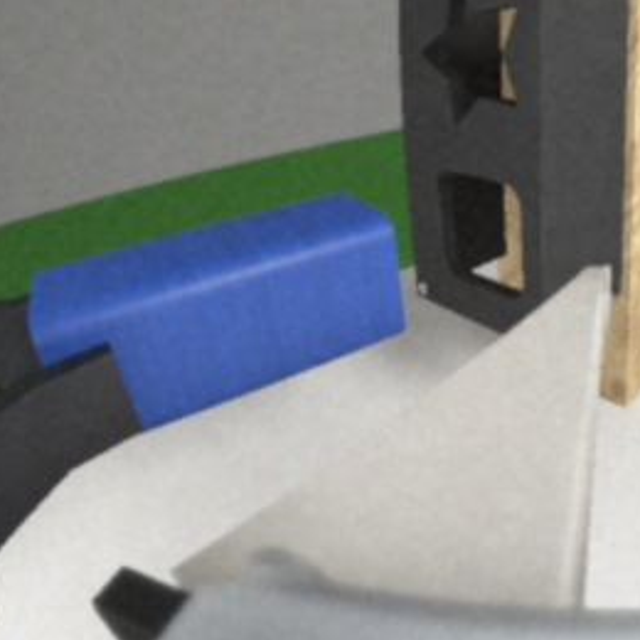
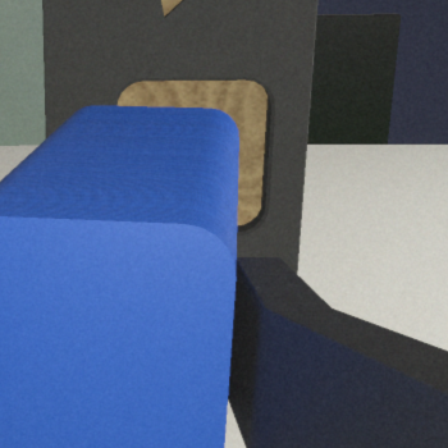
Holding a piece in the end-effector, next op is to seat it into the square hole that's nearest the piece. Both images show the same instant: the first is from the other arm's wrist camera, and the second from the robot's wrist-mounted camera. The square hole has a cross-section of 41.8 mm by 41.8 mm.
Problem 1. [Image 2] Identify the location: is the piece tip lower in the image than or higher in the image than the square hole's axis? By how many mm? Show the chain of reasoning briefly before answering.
Tip at (149, 193), square hole at (192, 159)
Gap along the axis ≈ 38.0 mm
Pushed straight in, it lands at (147, 163)
Its miss has a component of 5.1 px down in the image
Scale that way ≈ 3.62 px/mm
Offset = 5.1 / 3.62 = 1.4 mm
Answer: Lower, 1.4 mm
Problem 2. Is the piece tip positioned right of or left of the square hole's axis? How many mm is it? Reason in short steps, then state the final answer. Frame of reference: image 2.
Tip at (149, 193), square hole at (192, 159)
Gap along the axis ≈ 38.0 mm
Pushed straight in, it lands at (147, 163)
Its miss has a component of 44.5 px left
Scale that way ≈ 3.63 px/mm
Offset = 44.5 / 3.63 = 12.3 mm
Answer: Left, 12.3 mm
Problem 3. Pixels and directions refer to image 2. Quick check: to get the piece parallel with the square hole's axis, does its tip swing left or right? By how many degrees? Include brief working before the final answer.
Tip at (149, 193)
50 mm back along its center line: (125, 251)
If it were straight, that would be at (151, 251)
The difference has a component of 25.6 px left
At about 5.18 px/mm, that's 25.6 / 5.18 = 4.9 mm
Its back end leans asin(4.9 / 50) = 6° that way, so its tip points right
Answer: Left, 6°
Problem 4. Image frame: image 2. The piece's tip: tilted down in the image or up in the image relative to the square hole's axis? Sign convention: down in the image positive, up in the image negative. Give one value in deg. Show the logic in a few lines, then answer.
Tip at (149, 193)
50 mm back along its center line: (125, 251)
If it were straight, that would be at (151, 251)
The difference has a component of 1.2 px down in the image
At about 4.99 px/mm, that's 1.2 / 4.99 = 0.2 mm
Its back end leans asin(0.2 / 50) = 0° that way
Answer: 0
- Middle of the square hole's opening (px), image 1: (476, 234)
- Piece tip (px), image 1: (368, 261)
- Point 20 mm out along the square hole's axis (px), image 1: (433, 251)
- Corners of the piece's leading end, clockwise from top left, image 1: (336, 187), (393, 217), (408, 340), (350, 294)
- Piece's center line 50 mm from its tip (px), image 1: (227, 306)
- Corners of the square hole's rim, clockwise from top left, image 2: (116, 81), (273, 80), (264, 232), (116, 232)
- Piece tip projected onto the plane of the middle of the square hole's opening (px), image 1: (453, 229)
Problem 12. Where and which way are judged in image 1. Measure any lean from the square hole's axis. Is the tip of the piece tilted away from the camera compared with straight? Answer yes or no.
no
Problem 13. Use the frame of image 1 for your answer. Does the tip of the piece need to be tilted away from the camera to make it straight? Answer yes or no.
yes
